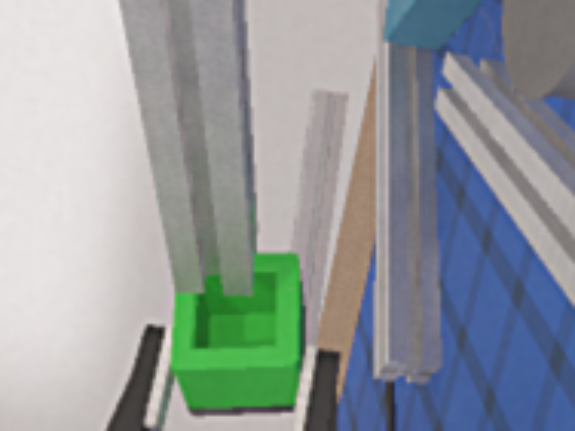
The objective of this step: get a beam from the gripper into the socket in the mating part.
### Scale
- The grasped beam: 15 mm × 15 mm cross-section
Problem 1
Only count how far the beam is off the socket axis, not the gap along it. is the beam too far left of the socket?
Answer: yes

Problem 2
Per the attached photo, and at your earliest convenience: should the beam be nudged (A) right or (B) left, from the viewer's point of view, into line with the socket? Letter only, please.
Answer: A

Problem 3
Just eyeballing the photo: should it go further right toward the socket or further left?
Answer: It should go further right.

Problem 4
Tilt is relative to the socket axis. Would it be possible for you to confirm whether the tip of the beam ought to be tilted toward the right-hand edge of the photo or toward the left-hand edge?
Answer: It ought to be tilted toward the right-hand edge.

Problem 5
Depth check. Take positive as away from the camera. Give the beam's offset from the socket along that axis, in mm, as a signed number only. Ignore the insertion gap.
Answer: +7.1

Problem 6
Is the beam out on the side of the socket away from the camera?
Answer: Yes

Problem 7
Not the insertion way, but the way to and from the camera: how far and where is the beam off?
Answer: 7.1 mm too far from the camera
